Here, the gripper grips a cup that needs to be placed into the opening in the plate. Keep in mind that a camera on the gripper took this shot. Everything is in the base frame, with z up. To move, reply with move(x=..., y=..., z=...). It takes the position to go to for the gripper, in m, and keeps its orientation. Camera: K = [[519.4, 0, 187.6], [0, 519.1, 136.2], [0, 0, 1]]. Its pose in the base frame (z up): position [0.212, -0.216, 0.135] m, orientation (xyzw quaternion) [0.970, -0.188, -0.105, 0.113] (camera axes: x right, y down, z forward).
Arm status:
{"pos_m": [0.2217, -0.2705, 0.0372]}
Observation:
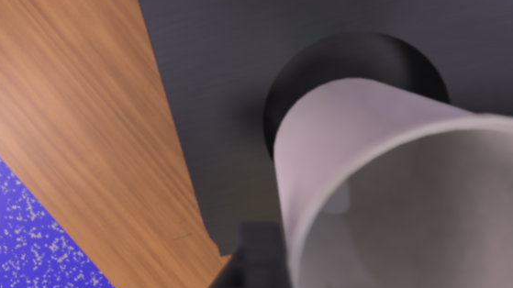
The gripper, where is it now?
[0.2217, -0.2705, 0.0372]

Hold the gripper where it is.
move(x=0.2217, y=-0.2705, z=0.0372)

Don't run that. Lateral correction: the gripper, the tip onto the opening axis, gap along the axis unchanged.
move(x=0.2263, y=-0.2651, z=0.0372)
